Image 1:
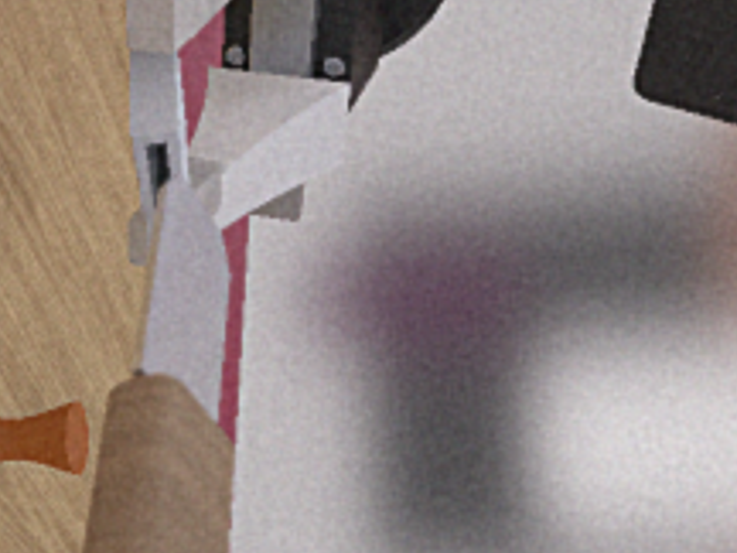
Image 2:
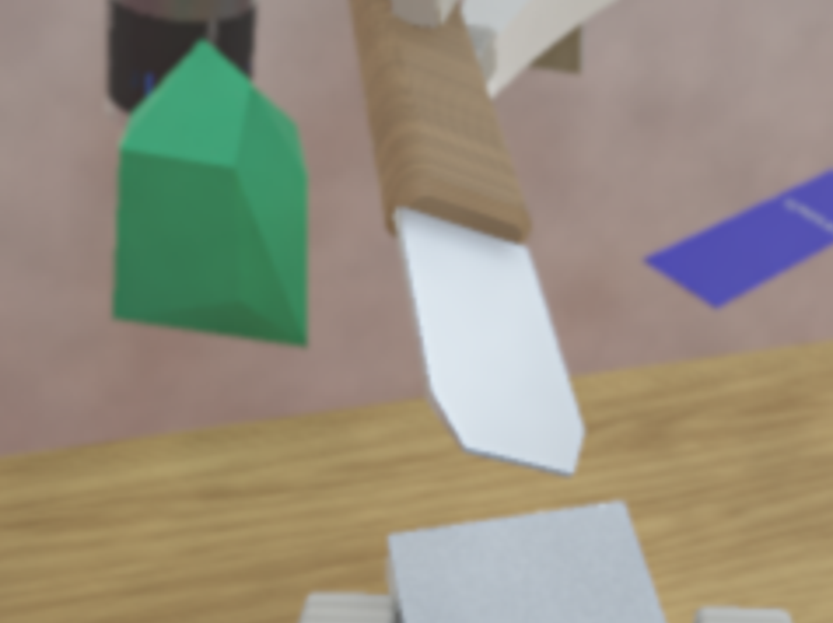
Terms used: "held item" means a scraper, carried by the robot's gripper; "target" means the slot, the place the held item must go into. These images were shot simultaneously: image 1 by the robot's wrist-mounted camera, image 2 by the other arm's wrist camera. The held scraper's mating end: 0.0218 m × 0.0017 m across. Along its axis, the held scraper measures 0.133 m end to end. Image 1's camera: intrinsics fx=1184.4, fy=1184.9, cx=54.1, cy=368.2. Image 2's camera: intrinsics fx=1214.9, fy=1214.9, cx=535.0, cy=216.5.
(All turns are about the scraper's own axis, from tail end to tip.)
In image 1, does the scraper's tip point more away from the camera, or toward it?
away

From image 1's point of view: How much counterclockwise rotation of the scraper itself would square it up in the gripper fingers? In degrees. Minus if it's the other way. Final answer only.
-32

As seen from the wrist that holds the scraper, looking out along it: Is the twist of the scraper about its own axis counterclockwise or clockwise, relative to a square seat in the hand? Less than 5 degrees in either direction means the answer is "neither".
counterclockwise
